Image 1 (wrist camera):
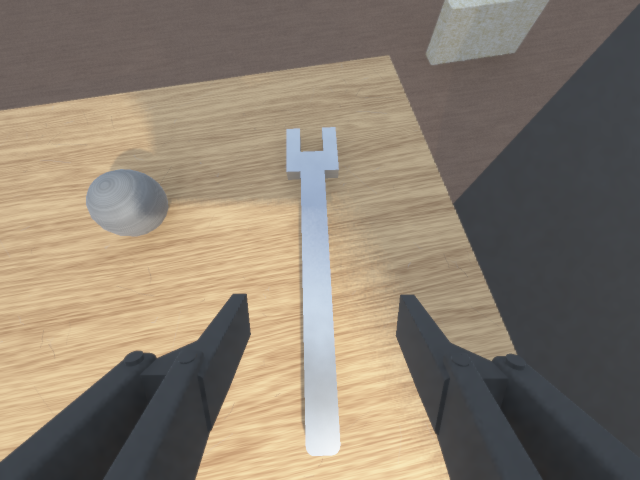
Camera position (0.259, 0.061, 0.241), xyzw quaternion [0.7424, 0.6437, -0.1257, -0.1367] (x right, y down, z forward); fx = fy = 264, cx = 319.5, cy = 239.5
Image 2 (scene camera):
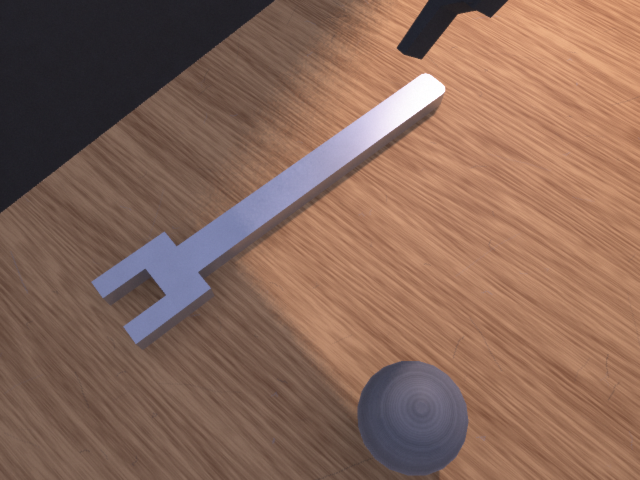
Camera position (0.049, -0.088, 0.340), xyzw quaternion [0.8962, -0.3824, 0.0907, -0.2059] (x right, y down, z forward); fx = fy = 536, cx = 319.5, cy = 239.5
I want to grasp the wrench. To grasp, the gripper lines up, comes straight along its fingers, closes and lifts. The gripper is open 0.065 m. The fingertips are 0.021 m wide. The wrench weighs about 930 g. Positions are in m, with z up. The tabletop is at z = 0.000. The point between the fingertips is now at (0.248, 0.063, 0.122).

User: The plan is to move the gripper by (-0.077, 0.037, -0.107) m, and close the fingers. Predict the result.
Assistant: A finger hits the wrench on the way in.
